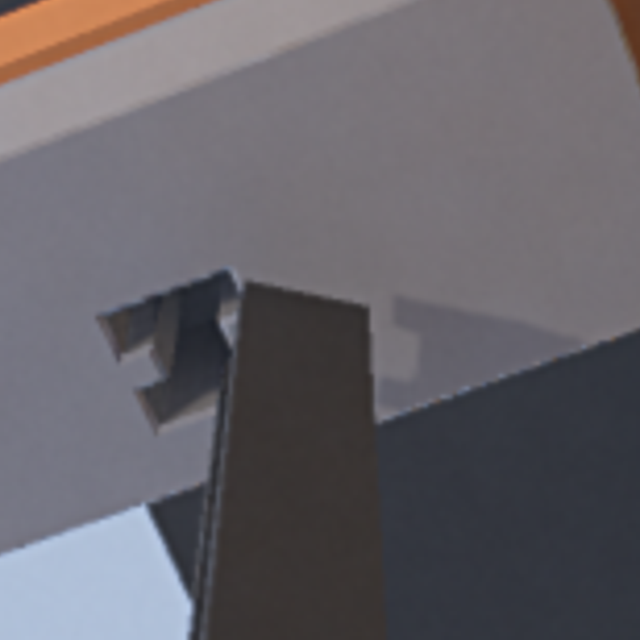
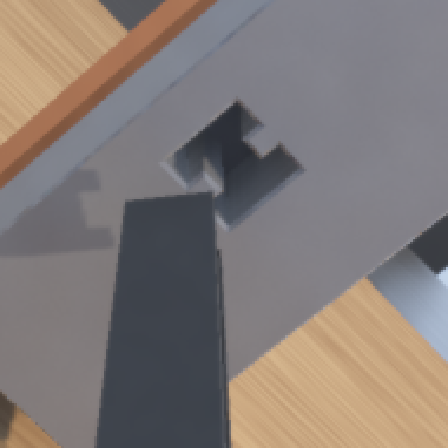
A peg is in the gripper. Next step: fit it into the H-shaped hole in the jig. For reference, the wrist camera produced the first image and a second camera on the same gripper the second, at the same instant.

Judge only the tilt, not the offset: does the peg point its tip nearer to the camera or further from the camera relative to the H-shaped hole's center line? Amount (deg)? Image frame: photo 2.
nearer, 1.9°

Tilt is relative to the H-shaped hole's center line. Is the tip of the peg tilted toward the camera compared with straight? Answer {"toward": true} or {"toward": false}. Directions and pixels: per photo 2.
{"toward": true}

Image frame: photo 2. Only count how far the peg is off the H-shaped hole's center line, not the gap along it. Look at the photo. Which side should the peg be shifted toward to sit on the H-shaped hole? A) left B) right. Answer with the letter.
B

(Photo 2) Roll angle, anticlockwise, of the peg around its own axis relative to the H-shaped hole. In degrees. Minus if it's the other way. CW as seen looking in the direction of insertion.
-35.2

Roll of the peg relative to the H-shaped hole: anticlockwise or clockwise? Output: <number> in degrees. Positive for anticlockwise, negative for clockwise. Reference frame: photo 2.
-35.2

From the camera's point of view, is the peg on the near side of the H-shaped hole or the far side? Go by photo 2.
The far side.

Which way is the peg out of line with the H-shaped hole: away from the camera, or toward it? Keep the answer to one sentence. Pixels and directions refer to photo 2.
It is out of line away from the camera.
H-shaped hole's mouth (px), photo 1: [193, 351]
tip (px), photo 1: [293, 349]
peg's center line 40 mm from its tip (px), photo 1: [283, 570]
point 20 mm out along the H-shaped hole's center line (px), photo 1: [178, 451]
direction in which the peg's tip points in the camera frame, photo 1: [-0.01, -0.34, 0.94]
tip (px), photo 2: [174, 235]
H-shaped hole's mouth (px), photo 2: [232, 166]
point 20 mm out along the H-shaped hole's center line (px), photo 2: [235, 219]
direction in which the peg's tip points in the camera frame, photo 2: [-0.01, -0.34, 0.94]
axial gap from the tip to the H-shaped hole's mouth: 7.8 mm
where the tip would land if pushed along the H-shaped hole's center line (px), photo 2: [175, 214]
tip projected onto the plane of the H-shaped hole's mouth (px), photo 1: [294, 313]

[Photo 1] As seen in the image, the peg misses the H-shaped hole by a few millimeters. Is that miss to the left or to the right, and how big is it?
To the right, 10.3 mm

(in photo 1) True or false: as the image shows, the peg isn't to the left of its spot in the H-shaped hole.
True

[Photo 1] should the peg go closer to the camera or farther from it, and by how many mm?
farther from the camera, 5.7 mm

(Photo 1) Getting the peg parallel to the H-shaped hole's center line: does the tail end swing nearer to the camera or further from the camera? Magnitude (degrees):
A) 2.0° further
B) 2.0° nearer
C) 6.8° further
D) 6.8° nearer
A
